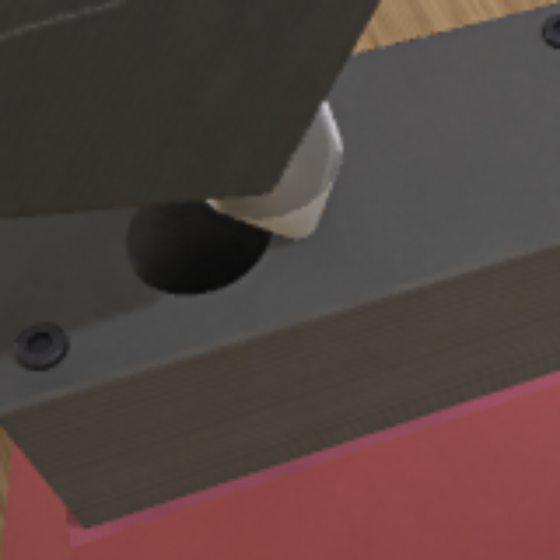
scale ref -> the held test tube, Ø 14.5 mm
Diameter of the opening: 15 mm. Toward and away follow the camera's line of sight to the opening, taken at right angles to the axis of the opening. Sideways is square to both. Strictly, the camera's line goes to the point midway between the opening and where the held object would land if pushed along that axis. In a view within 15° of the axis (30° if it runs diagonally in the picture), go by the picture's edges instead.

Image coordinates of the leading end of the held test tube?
(299,224)
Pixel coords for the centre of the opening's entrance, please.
(199,233)
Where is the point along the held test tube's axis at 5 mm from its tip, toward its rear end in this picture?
(288,200)
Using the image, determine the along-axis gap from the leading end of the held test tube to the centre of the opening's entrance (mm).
1 mm
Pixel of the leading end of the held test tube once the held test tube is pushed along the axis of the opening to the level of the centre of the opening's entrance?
(301,230)
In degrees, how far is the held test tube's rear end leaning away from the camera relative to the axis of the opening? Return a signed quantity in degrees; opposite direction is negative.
2
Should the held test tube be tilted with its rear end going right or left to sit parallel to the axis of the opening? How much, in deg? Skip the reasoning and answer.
Right, 3°
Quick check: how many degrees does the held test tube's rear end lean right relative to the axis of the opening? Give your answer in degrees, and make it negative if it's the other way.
-3
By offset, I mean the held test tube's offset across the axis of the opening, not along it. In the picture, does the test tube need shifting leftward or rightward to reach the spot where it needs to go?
It needs shifting leftward.
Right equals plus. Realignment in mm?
-10 mm
